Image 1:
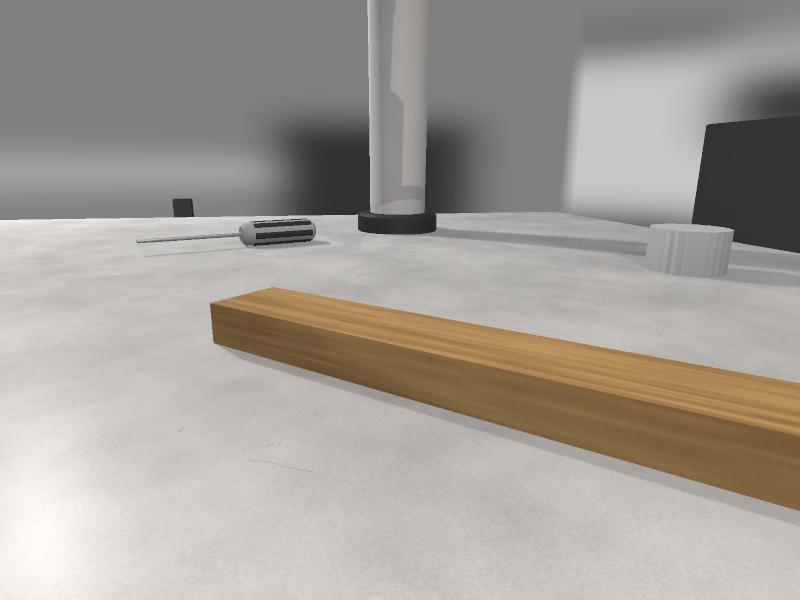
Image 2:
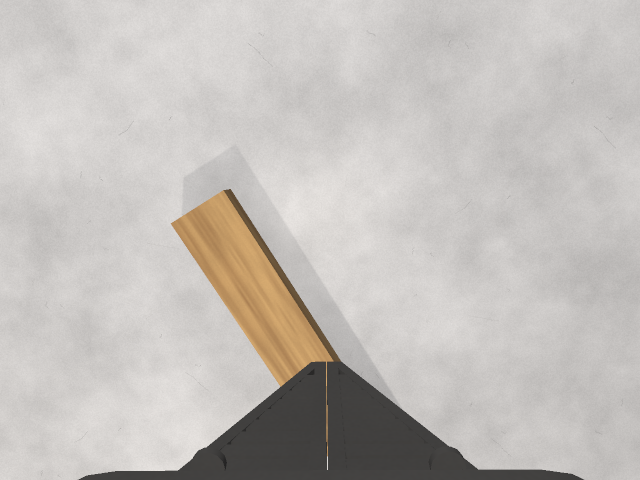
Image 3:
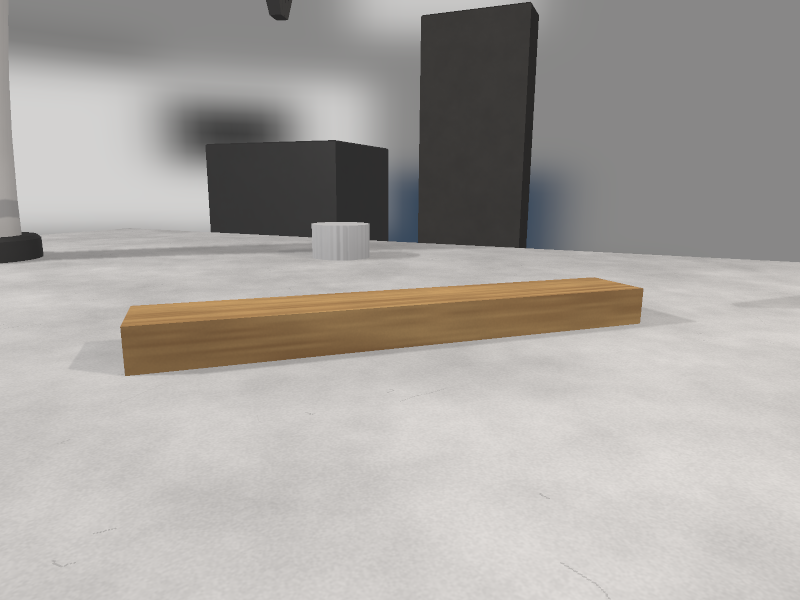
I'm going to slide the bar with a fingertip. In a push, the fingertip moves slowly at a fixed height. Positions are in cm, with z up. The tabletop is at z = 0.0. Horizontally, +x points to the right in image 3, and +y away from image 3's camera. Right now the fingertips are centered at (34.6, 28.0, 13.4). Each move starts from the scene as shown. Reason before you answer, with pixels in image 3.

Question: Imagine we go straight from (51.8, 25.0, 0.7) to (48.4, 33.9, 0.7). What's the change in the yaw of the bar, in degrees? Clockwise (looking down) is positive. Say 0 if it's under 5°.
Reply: Center of mass: (412, 315)
Path: (680, 326) to (545, 287)
Looking along the push, its line passes 10.3 cm right of the center of mass.
Pushing on the right turns it counterclockwise.
Answer: -26

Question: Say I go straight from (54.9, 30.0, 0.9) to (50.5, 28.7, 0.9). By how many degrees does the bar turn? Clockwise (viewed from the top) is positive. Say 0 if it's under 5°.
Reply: Center of mass: (412, 315)
Path: (693, 297) to (617, 302)
The line of the push goes through the center of mass.
That leaves almost no lever to turn it.
Answer: 0
